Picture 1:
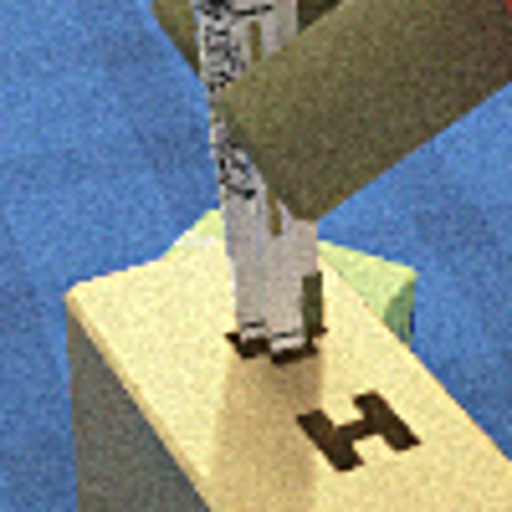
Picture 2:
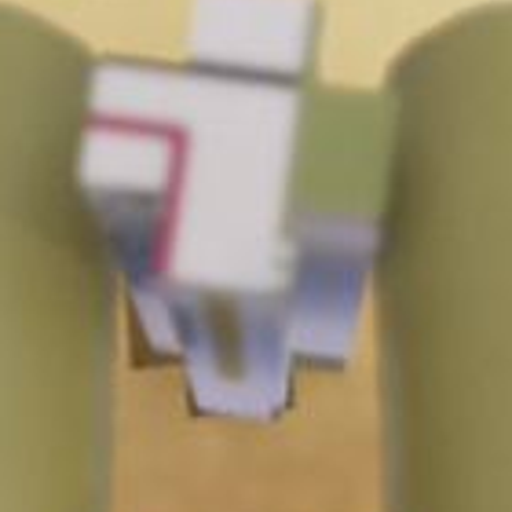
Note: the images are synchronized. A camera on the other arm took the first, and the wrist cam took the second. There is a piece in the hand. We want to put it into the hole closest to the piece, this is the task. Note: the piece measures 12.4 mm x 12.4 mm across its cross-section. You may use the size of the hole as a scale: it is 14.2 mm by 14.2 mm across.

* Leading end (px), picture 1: (280, 318)
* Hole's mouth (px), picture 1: (276, 333)
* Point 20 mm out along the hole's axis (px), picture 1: (277, 219)
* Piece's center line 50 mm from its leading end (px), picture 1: (248, 37)
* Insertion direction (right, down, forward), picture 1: [-0.04, 0.86, 0.51]
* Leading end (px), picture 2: (254, 321)
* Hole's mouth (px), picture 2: (232, 306)
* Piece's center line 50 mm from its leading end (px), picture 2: (244, 180)
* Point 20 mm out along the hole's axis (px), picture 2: (249, 300)
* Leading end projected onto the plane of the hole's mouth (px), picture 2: (252, 321)
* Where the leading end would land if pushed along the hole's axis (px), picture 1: (279, 326)
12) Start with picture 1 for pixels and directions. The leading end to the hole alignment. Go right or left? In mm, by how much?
Left, 0.4 mm
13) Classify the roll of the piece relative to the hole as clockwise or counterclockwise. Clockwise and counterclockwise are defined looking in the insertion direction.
Clockwise
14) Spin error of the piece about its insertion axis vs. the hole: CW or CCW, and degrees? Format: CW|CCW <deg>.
CW 14
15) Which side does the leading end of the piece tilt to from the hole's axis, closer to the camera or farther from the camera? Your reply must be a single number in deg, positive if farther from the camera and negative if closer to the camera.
6
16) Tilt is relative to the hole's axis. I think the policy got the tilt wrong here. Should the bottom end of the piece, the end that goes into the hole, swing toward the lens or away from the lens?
toward
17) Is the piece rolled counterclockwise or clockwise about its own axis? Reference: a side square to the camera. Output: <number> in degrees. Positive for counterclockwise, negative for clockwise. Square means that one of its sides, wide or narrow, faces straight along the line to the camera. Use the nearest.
9
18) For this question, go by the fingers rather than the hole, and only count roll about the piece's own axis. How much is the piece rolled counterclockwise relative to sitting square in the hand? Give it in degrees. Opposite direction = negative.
-8
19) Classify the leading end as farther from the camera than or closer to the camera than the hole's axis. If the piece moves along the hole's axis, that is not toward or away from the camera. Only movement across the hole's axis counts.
Farther
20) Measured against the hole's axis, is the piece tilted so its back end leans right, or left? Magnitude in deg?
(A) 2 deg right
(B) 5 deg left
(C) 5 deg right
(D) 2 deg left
B
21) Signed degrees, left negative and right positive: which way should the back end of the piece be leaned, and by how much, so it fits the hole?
+5°
